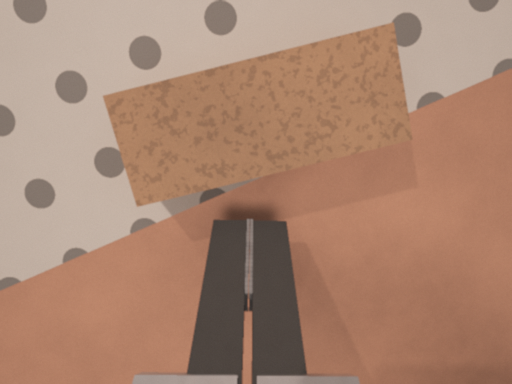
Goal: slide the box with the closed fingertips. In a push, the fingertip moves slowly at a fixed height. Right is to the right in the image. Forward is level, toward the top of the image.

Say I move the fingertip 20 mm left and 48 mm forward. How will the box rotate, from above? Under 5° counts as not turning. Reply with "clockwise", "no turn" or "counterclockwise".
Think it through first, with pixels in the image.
The push goes from [249, 228] to [193, 96].
In the image, it goes mostly up.
The center of mass is at [259, 121].
The push's line passes left of the center of mass.
Pushing up, left of the center of mass, turns it clockwise.
Answer: clockwise
